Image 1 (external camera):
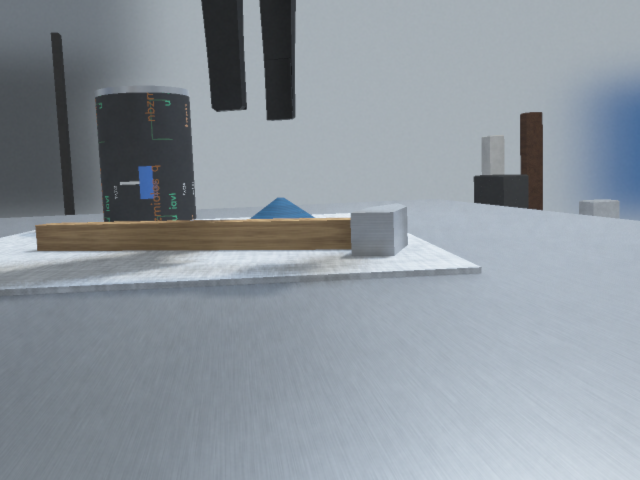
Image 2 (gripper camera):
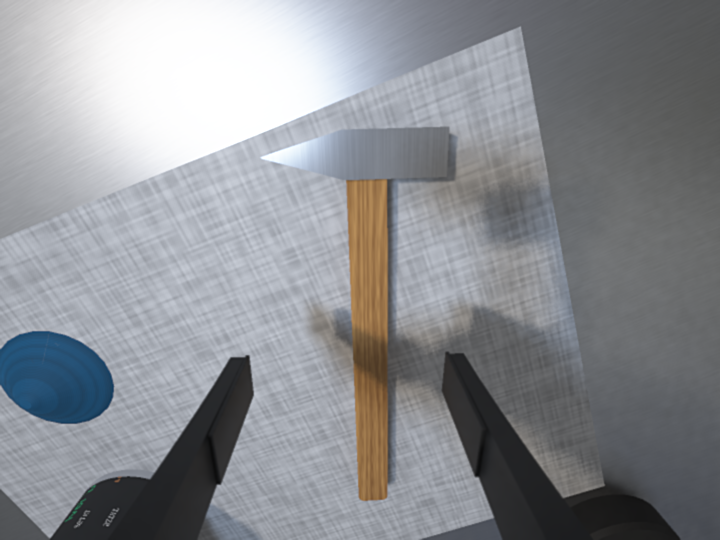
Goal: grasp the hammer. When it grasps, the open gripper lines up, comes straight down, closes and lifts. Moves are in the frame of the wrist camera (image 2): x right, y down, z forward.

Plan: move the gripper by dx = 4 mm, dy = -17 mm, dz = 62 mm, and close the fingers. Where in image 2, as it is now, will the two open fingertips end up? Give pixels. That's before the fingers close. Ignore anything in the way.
(296, 307) and (423, 305)

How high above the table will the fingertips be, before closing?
7 mm

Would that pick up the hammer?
Yes.

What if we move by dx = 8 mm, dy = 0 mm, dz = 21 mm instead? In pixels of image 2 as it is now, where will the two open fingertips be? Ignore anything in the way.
(287, 359) and (450, 356)

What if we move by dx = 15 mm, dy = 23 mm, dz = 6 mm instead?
(298, 434) and (480, 430)

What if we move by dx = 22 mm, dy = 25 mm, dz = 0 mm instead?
(317, 448) and (507, 443)
